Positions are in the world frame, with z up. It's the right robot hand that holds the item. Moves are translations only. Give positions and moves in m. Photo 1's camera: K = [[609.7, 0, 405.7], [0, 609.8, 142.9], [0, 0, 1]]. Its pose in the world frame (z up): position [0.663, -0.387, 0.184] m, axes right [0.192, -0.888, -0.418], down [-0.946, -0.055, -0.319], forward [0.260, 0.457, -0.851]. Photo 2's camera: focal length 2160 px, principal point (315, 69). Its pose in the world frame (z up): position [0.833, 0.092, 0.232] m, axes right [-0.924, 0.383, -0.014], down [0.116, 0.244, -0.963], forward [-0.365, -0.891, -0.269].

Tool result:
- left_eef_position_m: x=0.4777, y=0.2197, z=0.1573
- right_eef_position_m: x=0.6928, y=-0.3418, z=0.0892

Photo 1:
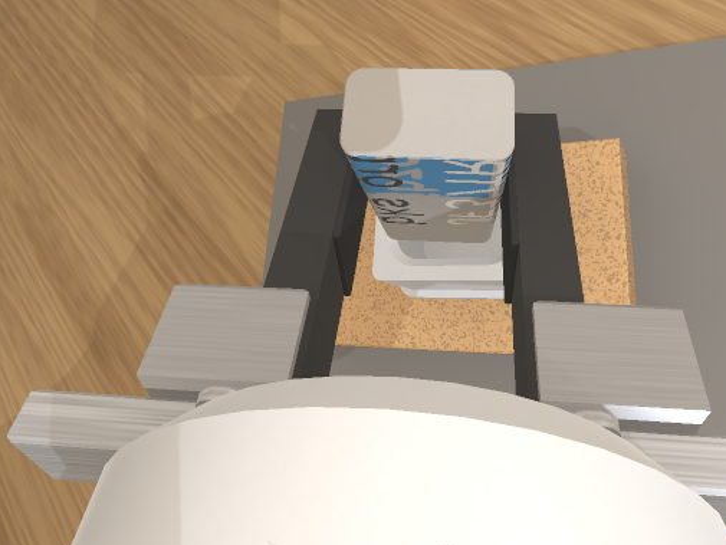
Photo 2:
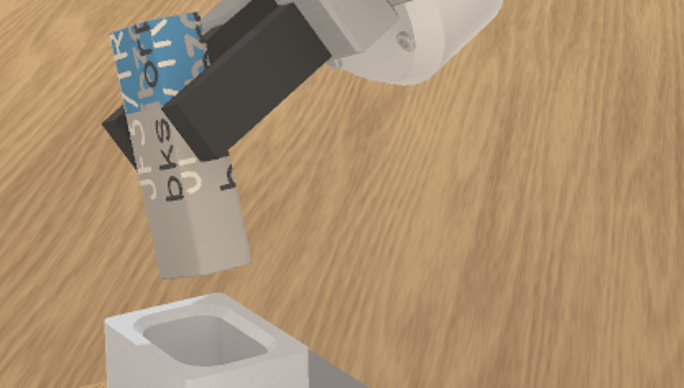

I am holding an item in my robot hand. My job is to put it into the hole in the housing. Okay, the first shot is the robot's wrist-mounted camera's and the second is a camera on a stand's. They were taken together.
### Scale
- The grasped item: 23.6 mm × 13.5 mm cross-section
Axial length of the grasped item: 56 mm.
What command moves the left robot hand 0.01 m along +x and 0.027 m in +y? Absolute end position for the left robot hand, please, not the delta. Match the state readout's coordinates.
x=0.4877, y=0.2467, z=0.1573

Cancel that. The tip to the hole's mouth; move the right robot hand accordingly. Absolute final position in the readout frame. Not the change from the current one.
x=0.6946, y=-0.3390, z=0.0756
